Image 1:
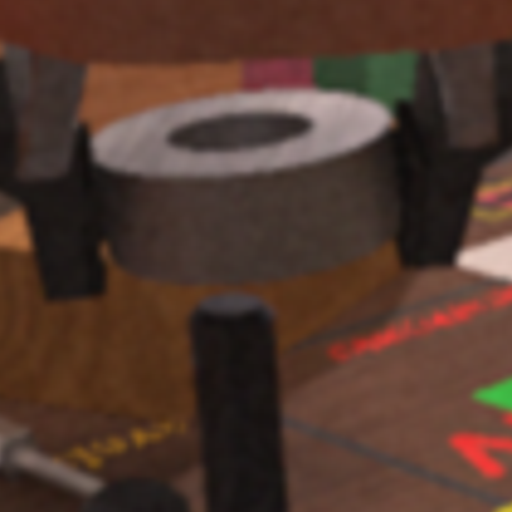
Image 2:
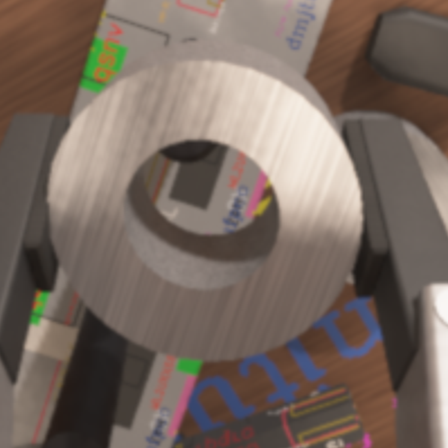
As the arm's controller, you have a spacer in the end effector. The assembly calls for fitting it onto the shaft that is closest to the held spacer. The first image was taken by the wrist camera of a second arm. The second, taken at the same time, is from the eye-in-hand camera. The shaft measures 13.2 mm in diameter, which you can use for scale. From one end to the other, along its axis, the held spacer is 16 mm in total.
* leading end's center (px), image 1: (255, 236)
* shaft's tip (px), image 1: (230, 303)
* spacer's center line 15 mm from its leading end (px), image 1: (240, 134)
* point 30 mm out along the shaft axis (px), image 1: (213, 101)
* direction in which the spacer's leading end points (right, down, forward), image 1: [0.06, 0.87, 0.50]
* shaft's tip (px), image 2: (184, 132)
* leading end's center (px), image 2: (208, 171)
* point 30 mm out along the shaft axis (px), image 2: (176, 207)
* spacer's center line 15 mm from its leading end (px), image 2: (201, 213)
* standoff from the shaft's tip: 10.7 mm
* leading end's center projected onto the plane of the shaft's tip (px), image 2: (208, 147)
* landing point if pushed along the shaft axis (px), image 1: (261, 306)
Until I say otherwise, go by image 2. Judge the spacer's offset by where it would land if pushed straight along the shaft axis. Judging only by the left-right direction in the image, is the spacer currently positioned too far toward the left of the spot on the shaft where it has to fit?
No
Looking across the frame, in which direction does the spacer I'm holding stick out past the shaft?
To the right.
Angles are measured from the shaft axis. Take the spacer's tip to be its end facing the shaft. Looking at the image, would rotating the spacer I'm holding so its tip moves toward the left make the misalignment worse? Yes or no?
No
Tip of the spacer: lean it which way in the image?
Left
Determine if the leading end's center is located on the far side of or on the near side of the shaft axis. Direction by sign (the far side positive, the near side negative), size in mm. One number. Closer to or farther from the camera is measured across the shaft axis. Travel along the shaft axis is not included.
2.7
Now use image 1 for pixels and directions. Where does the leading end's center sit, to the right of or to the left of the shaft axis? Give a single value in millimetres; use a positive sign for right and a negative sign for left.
4.6
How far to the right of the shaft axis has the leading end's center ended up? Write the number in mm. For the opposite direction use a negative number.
4.6
